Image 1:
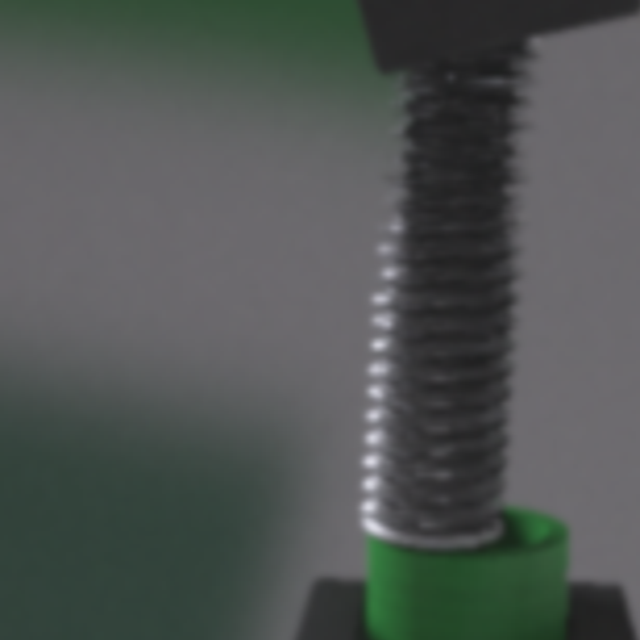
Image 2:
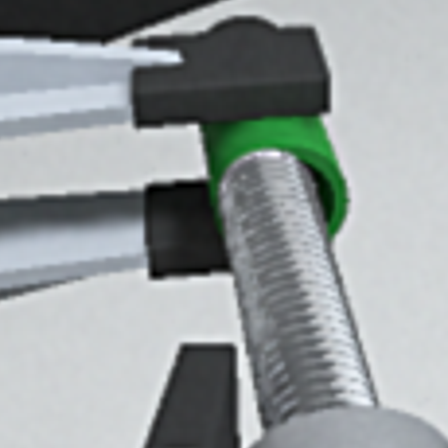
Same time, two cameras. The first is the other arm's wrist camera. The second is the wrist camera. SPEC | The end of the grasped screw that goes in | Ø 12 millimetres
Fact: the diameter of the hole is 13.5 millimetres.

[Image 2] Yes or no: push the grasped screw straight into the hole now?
No. Swing the grasped screw's back end 3° toward the viewer, pivoting on its tip. Move the grasped screw 1.6 mm to the right and 3.3 mm away from the viewer. Then push it straight in.
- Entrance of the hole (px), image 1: (468, 528)
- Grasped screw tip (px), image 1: (432, 530)
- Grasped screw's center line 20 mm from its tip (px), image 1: (448, 288)
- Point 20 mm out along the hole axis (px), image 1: (472, 291)
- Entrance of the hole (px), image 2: (282, 206)
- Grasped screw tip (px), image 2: (264, 189)
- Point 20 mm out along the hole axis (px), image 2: (307, 291)
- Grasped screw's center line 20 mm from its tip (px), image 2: (287, 281)
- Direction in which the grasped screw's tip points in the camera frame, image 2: [-0.20, -0.66, 0.73]
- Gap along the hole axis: 0.4 mm
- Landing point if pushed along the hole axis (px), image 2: (264, 187)
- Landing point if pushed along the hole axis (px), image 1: (432, 535)
